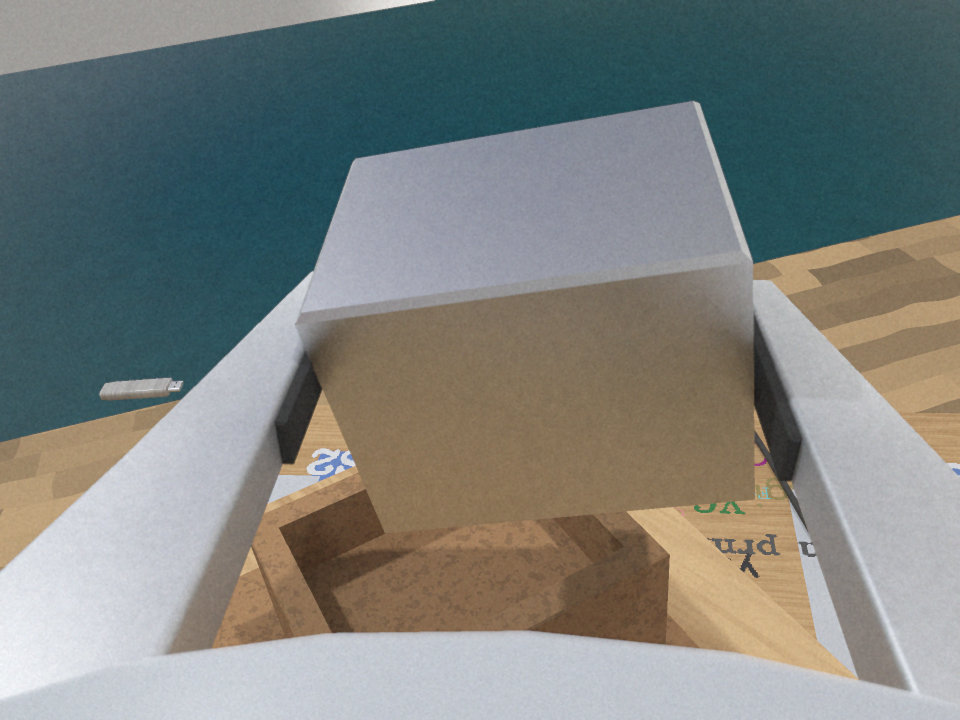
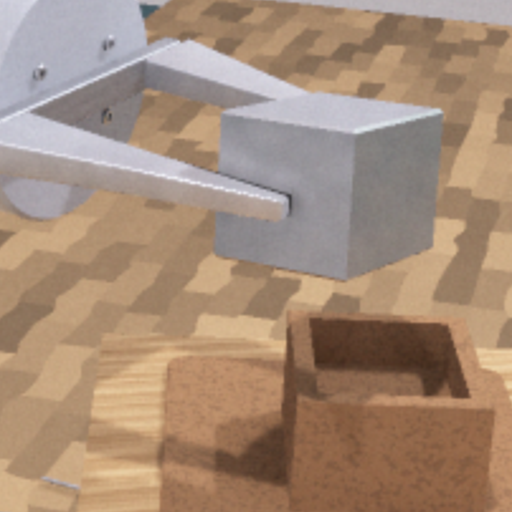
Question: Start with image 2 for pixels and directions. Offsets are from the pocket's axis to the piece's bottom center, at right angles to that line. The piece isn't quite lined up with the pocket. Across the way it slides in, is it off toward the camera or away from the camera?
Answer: toward
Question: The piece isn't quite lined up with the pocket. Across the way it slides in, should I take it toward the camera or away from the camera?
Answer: away
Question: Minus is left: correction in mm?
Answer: 20 mm
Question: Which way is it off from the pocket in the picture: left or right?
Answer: Left
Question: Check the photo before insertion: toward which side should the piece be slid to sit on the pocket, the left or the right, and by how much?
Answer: The right, 20 mm
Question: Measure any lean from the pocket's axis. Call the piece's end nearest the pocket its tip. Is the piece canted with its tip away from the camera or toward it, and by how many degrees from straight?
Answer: Tip toward the camera, 7°
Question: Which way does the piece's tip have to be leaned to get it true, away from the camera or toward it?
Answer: Away
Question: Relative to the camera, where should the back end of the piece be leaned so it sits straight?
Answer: Toward the camera
